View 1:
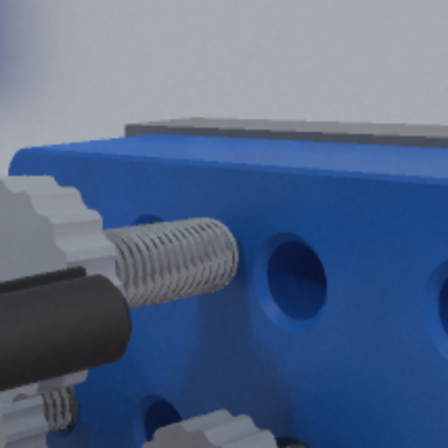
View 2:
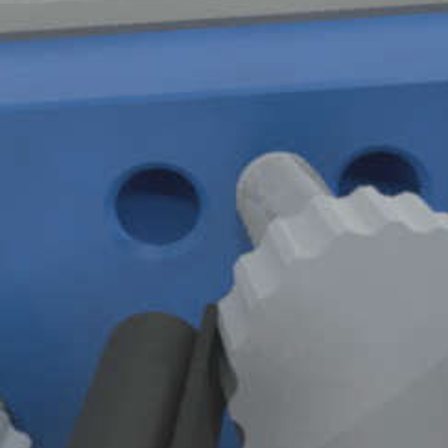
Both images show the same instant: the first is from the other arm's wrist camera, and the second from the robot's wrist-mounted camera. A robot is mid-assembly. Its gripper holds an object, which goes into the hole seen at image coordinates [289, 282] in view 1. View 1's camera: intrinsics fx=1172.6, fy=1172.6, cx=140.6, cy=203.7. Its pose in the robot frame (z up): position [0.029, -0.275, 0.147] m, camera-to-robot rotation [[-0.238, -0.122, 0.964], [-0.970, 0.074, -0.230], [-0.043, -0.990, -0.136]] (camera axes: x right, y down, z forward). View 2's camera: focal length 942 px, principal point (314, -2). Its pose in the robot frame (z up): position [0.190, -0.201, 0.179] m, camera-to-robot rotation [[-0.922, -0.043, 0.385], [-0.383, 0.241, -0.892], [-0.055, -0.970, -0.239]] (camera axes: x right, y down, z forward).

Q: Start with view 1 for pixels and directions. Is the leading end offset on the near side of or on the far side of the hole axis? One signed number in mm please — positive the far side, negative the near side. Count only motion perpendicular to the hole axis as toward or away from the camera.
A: 18
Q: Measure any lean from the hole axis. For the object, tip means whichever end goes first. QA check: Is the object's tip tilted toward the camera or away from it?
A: The tip is tilted 12° away from the camera.
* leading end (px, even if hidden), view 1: (209, 254)
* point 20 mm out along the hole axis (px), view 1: (216, 299)
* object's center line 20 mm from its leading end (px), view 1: (150, 264)
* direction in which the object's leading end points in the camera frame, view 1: [0.63, -0.06, 0.77]
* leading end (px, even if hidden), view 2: (276, 191)
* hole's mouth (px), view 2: (380, 195)
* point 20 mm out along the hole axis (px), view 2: (394, 246)
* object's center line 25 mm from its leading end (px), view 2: (308, 245)
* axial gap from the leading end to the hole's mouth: 3 mm
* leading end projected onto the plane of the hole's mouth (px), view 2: (276, 183)
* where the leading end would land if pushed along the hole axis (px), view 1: (221, 252)
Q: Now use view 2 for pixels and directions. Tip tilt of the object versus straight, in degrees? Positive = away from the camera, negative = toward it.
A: +3°
